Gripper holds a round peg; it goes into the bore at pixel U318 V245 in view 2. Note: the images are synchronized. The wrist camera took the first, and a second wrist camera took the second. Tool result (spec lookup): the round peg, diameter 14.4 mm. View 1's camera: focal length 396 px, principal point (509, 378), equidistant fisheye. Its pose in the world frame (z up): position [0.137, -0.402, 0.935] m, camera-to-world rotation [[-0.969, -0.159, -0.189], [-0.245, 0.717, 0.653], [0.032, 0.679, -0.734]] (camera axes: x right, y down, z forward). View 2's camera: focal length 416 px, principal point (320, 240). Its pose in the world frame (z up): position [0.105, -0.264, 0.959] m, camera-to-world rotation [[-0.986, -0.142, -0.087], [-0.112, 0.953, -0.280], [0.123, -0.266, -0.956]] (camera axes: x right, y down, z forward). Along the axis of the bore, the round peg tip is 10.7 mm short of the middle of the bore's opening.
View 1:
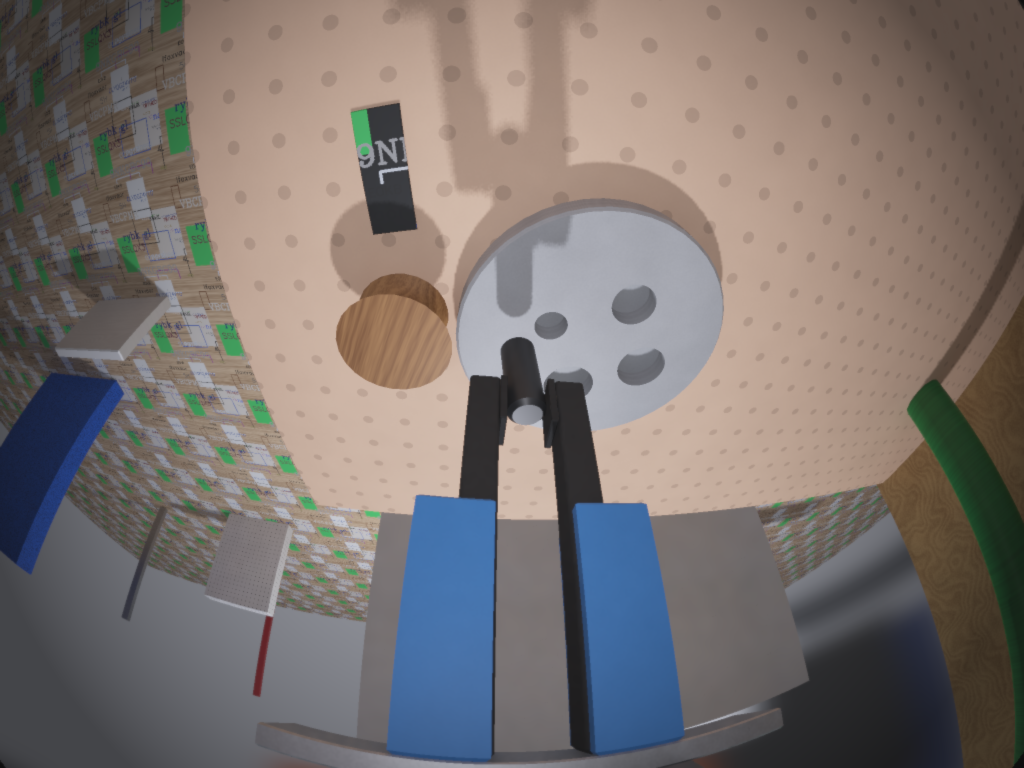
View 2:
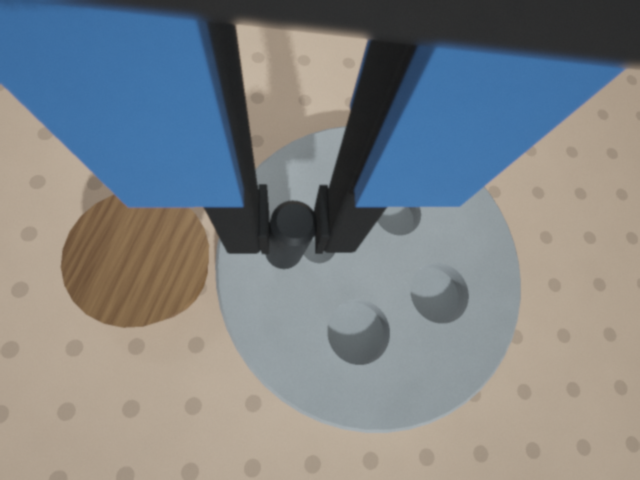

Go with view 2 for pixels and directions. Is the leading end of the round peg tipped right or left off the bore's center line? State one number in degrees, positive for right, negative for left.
-2.9
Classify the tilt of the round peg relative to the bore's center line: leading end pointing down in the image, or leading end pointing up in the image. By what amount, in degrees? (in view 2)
0.0°
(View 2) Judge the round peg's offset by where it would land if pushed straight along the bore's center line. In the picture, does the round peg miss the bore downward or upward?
It misses downward in the picture.
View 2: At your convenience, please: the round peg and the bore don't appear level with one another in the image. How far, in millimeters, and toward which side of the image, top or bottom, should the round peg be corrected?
Toward the top, 6 mm
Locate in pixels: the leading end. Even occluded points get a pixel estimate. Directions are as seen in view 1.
(517, 348)
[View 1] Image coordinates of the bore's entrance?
(551, 326)
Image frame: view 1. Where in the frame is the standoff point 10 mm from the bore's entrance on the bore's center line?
(553, 339)
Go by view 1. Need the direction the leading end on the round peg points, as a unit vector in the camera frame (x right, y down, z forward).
[-0.08, -0.68, 0.73]
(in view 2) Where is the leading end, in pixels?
(283, 251)
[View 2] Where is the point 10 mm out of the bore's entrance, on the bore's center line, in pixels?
(321, 239)
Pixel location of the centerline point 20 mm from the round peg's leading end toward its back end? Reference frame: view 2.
(288, 237)
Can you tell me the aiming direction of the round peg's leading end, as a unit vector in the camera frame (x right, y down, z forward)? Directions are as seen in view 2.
[-0.17, 0.26, 0.95]
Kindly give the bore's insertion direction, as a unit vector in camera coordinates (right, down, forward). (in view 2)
[-0.12, 0.27, 0.96]
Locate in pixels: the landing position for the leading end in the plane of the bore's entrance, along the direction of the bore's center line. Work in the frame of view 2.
(282, 257)
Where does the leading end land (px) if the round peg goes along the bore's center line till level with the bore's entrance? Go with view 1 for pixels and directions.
(515, 333)
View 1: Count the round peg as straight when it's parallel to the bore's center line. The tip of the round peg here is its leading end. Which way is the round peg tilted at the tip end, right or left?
Left
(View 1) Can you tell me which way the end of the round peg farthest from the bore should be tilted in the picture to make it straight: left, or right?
Left
